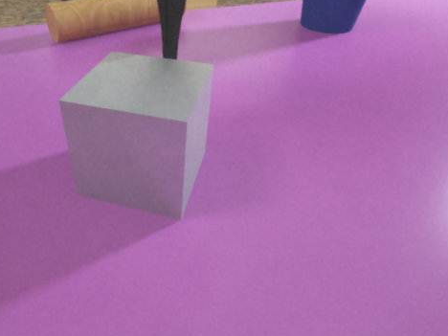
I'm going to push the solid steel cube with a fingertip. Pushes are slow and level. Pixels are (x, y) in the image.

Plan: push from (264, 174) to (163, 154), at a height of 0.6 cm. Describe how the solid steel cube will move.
It slides, and turns counterclockwise by about 30° (seen from above).
